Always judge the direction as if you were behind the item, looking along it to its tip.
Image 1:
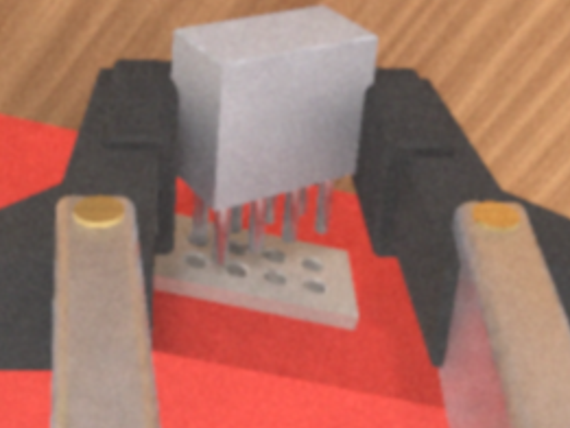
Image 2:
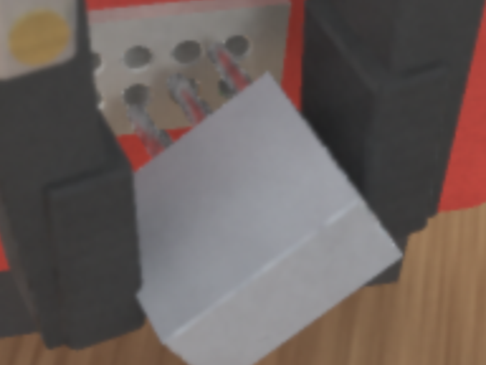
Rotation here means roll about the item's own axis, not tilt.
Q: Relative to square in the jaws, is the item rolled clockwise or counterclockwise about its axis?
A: counterclockwise

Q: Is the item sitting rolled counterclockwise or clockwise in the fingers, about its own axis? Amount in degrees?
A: 28 degrees counterclockwise
